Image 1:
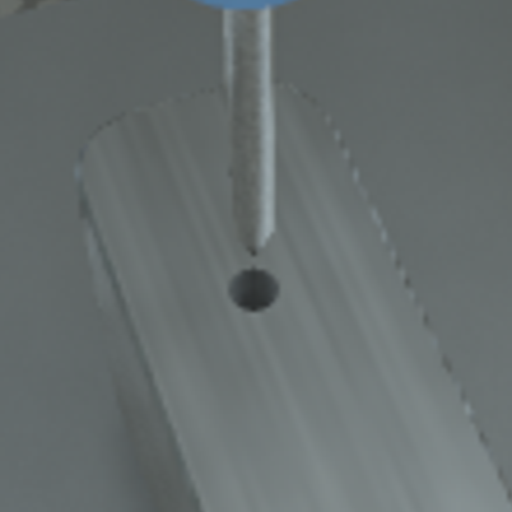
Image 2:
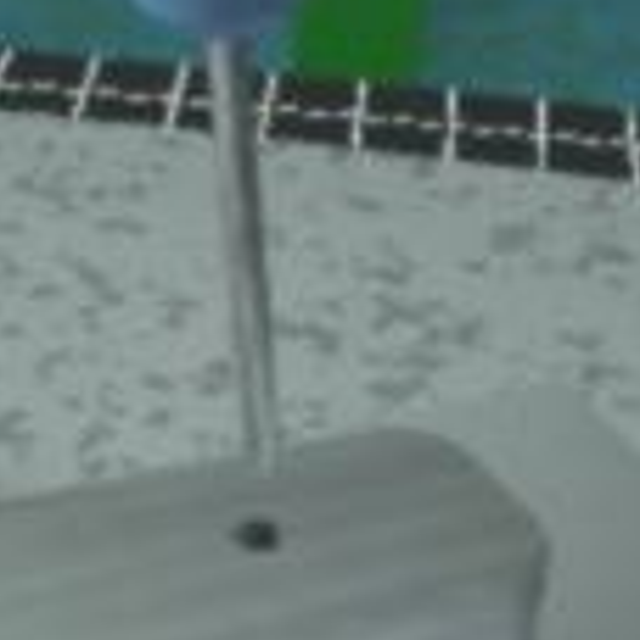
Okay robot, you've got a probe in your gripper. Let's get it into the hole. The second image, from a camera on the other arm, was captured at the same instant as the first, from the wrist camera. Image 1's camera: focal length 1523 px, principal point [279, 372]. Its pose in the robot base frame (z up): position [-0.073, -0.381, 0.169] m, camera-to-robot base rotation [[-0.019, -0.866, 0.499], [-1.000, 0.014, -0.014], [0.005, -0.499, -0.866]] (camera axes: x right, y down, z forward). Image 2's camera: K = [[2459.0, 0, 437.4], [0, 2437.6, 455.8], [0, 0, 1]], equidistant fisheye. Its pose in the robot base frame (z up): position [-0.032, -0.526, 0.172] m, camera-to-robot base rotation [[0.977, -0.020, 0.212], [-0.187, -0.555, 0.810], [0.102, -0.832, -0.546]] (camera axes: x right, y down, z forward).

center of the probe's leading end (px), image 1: [253, 254]
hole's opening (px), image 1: [253, 289]
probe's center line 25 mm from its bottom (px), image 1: [248, 71]
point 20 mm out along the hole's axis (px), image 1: [251, 128]
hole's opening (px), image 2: [257, 535]
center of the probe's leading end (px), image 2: [265, 484]
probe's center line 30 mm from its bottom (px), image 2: [233, 115]
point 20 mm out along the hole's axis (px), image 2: [275, 301]
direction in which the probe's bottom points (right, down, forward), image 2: [0.03, 0.82, 0.57]
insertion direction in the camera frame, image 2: [-0.10, 0.83, 0.55]
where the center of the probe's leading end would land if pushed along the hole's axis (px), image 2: [261, 536]
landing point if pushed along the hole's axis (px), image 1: [254, 287]

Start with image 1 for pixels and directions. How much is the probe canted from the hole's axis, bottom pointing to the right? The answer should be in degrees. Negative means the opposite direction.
0

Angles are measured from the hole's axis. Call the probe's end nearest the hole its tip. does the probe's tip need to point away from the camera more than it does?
no

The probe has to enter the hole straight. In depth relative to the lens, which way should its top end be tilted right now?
Away from the lens
